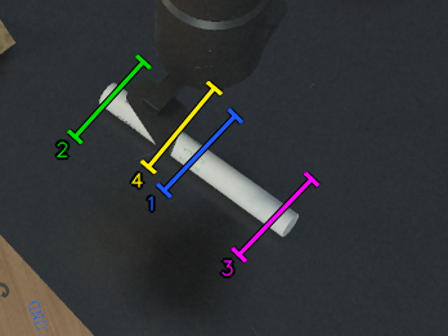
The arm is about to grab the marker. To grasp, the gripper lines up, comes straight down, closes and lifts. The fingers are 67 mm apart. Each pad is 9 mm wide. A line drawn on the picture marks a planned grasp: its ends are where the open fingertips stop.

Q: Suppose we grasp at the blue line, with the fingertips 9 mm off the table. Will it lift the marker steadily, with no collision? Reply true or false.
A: true
